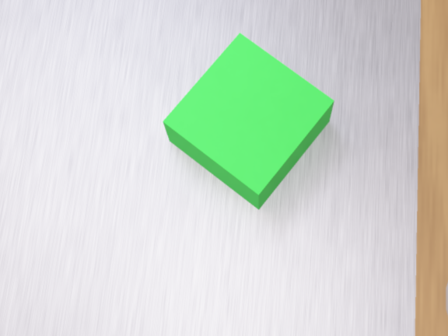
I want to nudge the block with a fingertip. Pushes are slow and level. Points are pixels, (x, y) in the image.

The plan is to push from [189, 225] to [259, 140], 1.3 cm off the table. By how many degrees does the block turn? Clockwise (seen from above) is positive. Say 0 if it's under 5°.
-28
